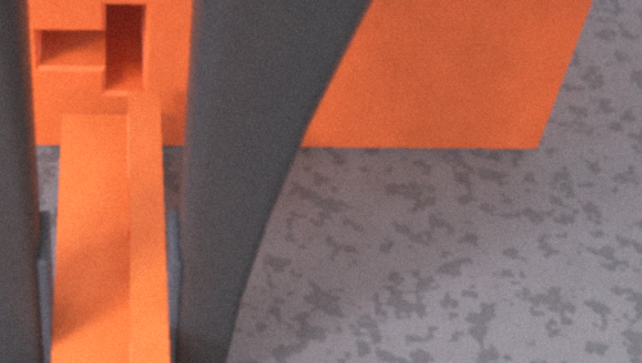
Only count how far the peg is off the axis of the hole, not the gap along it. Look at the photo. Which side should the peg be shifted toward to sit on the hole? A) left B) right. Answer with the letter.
A

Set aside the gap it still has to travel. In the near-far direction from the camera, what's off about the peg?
It's too far from the camera.

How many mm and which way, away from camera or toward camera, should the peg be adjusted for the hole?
8.6 mm toward the camera.

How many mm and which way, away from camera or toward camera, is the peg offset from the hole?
8.6 mm away from the camera.
